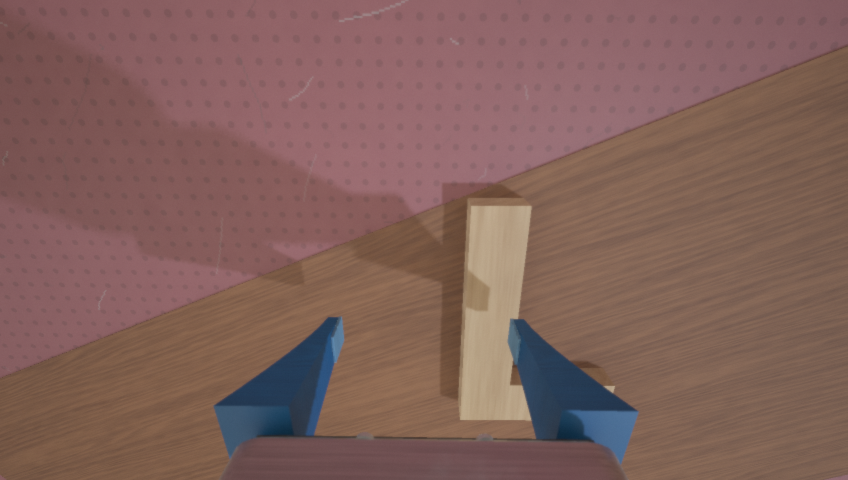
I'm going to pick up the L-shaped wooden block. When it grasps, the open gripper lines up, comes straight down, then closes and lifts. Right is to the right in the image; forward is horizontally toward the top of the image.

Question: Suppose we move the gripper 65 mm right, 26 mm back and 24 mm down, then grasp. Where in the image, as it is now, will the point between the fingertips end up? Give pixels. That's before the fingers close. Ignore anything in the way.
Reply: (541, 341)

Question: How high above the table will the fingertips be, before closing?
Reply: 5 mm

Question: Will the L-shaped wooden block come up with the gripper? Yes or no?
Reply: No

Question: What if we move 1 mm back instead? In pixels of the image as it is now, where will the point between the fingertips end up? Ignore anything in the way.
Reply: (425, 331)
